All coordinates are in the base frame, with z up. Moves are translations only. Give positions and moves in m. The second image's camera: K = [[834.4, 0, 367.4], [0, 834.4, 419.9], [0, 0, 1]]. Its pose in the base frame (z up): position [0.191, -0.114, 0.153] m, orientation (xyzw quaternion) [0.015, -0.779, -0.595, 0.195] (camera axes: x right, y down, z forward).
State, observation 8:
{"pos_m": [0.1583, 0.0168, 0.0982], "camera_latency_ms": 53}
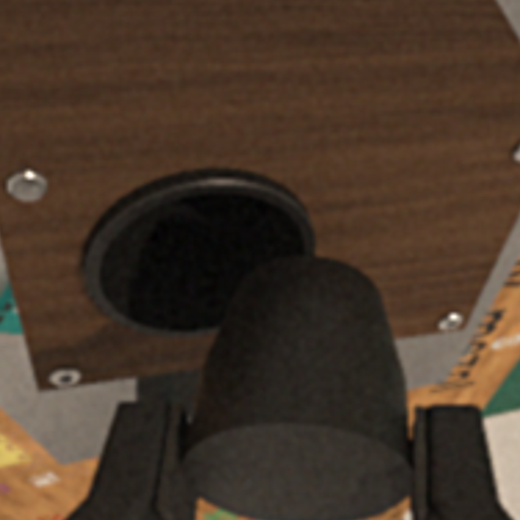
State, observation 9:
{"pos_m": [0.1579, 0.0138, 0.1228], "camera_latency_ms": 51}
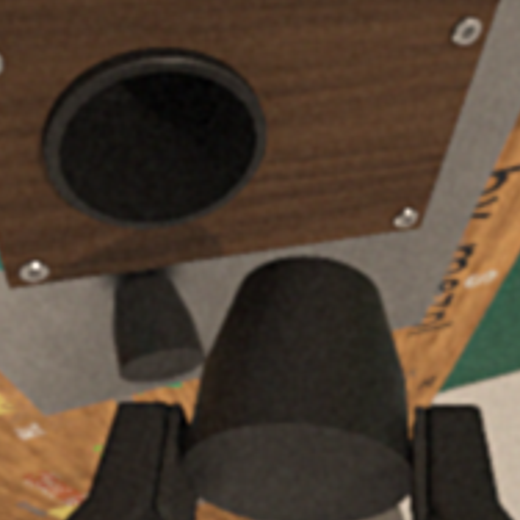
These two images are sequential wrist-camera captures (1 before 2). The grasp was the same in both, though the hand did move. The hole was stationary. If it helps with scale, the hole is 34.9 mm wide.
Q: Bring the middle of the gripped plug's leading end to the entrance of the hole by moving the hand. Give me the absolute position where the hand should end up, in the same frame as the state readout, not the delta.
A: [0.1762, 0.0139, 0.0900]

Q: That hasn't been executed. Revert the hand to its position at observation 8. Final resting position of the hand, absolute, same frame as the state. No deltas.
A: [0.1583, 0.0168, 0.0982]

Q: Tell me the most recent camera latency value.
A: 51 ms

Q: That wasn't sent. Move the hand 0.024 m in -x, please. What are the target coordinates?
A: [0.1339, 0.0138, 0.1228]
